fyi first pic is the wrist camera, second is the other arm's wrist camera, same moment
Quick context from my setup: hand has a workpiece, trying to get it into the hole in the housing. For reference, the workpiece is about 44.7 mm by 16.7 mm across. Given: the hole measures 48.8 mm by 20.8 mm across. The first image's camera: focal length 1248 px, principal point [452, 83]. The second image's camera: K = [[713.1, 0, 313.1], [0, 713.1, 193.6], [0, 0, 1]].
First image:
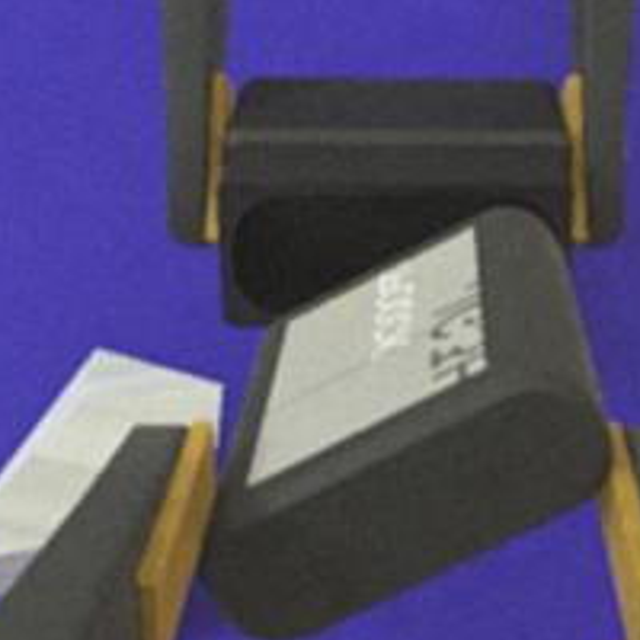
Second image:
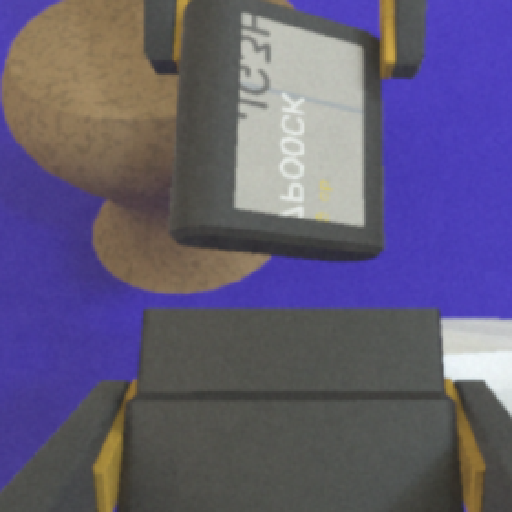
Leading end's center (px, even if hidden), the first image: [411, 310]
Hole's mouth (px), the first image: [396, 257]
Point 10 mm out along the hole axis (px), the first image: [395, 292]
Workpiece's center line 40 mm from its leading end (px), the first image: [405, 468]
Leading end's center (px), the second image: [281, 250]
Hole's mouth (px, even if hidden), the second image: [292, 322]
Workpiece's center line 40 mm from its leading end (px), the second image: [285, 64]
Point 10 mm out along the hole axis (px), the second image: [293, 271]
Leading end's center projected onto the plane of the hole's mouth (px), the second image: [280, 322]
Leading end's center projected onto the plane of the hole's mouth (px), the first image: [411, 258]

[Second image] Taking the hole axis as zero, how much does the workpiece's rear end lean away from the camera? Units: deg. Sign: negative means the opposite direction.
-7.3

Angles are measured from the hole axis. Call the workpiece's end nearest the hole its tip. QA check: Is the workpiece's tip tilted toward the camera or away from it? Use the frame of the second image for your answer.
The tip is tilted 7.3° away from the camera.

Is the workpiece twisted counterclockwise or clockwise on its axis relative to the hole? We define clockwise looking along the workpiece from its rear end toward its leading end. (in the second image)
Counterclockwise

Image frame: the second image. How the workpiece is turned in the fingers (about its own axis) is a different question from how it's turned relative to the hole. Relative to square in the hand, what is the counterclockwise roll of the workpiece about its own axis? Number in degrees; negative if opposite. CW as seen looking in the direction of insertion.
+29.4

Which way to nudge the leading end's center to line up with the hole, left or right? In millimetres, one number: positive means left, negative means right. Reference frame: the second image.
-2.4

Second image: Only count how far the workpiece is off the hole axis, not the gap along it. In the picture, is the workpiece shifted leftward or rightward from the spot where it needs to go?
It's shifted leftward.

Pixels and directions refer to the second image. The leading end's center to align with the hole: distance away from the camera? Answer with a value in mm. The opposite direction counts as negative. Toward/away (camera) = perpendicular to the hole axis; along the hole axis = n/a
-0.2

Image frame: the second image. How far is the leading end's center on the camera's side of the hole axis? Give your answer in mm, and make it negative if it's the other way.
-0.2
